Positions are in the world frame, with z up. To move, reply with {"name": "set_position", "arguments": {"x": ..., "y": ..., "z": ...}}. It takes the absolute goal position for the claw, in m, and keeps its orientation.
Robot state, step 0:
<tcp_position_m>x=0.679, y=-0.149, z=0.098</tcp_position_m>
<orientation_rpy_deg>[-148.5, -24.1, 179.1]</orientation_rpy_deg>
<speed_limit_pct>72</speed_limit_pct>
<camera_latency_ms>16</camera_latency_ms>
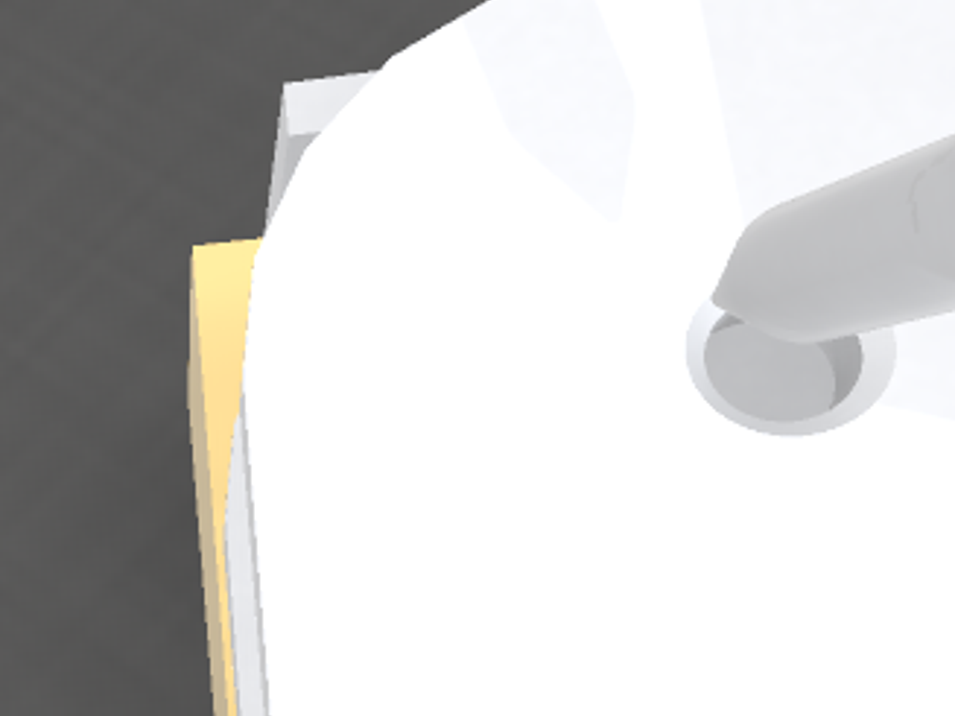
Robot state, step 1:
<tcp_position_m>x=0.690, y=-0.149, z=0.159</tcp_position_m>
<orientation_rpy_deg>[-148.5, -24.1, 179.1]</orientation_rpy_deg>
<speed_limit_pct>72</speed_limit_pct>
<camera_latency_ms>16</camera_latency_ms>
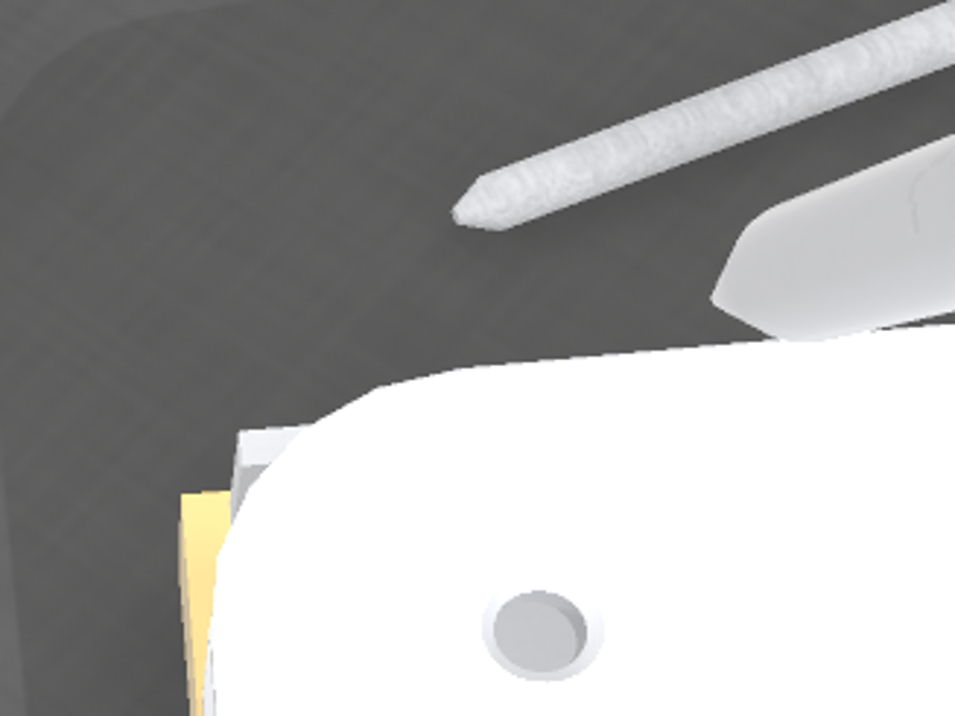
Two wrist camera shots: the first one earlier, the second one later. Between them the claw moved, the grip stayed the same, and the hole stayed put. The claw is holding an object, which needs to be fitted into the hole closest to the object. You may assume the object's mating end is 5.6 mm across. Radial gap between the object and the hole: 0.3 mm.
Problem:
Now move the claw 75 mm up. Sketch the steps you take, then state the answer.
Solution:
Now at x=0.690, y=-0.149, z=0.159
Move by x=0.000, y=0.000, z=0.075
x: 0.690 + 0.000 = 0.690
y: -0.149 + 0.000 = -0.149
z: 0.159 + 0.075 = 0.234
Answer: {"name": "set_position", "arguments": {"x": 0.690, "y": -0.149, "z": 0.234}}

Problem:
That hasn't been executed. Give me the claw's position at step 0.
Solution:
x=0.679, y=-0.149, z=0.098

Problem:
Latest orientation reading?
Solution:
[-148.5, -24.1, 179.1]
